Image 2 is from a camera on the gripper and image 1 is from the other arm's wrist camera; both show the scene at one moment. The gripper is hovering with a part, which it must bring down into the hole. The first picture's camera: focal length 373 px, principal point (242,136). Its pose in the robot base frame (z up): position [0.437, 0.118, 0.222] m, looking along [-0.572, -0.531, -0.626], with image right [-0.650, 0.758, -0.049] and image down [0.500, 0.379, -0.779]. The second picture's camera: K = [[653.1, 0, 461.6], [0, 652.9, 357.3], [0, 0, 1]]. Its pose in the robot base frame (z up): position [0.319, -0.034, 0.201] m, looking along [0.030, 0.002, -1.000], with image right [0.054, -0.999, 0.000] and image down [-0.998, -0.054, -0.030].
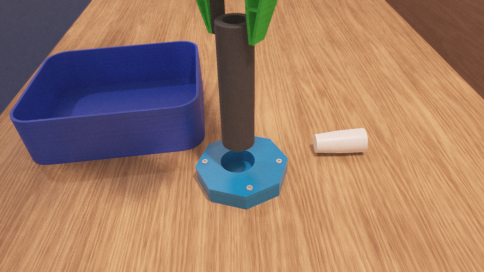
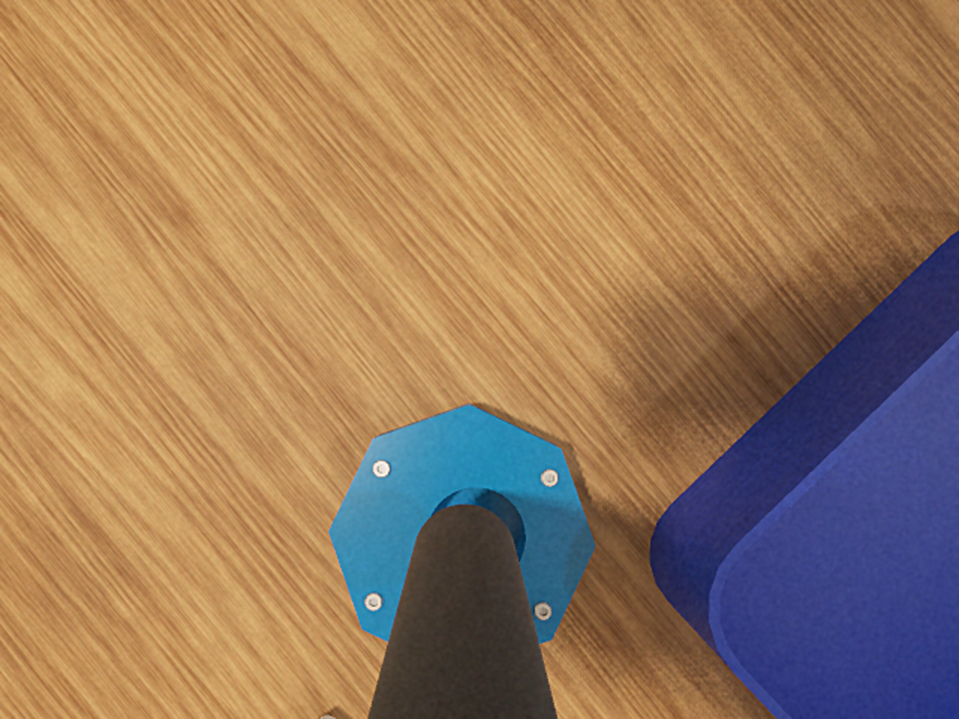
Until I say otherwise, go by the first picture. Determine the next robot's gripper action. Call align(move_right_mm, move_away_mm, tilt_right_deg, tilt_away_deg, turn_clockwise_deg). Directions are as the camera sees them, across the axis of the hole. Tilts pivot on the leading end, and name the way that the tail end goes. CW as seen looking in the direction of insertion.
align(-1.7, 3.1, -2, -1, 0)

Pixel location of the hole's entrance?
(237,160)

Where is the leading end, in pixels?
(238,141)

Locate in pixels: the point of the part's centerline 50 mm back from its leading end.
(236,84)

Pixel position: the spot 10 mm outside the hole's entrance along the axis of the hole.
(236,151)

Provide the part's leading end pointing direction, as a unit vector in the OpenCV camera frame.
[0.02, 0.80, 0.60]

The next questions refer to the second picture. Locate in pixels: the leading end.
(464,555)

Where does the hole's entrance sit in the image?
(475,537)

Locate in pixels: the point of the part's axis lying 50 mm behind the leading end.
(463,645)

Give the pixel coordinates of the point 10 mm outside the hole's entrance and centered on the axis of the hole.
(476,546)

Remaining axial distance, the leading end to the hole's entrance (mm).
23 mm

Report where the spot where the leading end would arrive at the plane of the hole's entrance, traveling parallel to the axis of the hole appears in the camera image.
(464,532)

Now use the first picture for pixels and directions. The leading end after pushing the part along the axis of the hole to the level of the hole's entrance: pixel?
(239,162)
